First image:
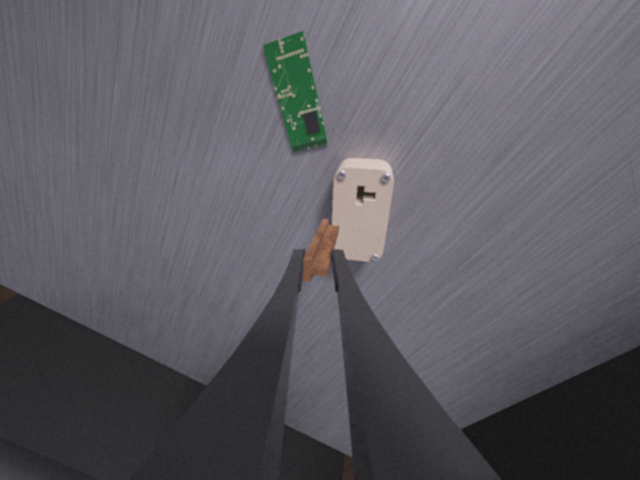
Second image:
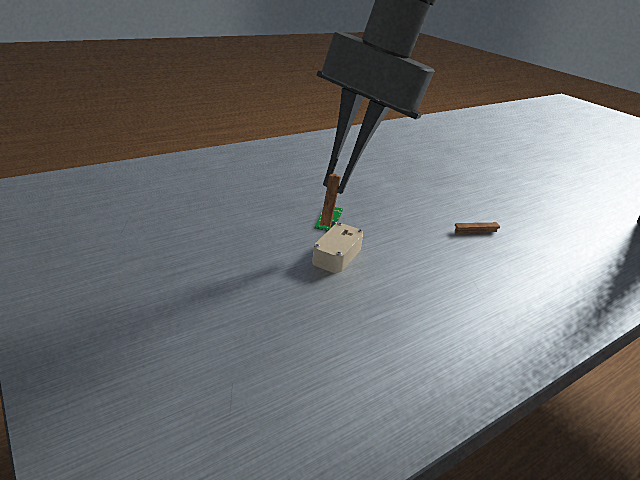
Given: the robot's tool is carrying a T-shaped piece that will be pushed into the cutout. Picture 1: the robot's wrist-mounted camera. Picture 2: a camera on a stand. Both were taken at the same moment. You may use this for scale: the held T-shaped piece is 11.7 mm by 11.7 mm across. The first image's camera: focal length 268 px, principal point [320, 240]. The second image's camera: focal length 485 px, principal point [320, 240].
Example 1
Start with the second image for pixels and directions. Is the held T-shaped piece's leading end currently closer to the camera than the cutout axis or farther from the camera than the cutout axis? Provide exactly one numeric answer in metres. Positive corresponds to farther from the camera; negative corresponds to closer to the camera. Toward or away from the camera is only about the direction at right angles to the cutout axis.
-0.0100
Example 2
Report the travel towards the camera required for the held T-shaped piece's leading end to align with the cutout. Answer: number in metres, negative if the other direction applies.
-0.0100
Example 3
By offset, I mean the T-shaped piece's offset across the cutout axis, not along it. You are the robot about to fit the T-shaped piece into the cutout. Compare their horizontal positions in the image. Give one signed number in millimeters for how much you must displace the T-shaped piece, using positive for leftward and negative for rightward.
-27.2 mm
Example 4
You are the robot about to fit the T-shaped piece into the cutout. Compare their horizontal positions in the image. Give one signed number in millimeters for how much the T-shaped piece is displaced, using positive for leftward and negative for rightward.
+27.2 mm
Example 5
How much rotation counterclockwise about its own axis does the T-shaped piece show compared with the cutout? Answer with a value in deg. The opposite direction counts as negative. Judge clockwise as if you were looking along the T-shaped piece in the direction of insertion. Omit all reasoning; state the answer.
0.0
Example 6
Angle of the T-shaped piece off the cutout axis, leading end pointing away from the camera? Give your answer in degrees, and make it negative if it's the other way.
-7.0
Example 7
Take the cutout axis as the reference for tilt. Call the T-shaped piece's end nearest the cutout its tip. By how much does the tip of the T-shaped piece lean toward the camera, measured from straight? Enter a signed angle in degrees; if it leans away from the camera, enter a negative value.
7.0°
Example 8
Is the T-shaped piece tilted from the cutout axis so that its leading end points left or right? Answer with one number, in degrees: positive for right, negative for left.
-4.6
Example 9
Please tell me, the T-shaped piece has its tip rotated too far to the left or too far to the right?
Too far to the left.
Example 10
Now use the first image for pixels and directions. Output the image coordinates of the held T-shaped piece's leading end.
[331, 227]
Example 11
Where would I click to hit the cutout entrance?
[365, 195]
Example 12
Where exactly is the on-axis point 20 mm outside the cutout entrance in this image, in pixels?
[364, 207]
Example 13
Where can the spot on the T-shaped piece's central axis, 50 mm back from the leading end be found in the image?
[319, 258]
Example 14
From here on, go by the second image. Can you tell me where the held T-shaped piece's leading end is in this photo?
[326, 225]
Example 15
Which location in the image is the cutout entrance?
[347, 233]
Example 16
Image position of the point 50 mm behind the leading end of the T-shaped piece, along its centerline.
[333, 186]
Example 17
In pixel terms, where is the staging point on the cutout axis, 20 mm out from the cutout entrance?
[348, 219]
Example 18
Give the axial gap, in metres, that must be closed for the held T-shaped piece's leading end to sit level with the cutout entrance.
0.0142 m
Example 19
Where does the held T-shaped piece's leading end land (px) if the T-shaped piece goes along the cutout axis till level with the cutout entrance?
[325, 234]
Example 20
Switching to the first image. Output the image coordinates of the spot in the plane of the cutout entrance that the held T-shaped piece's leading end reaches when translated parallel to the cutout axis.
[333, 218]
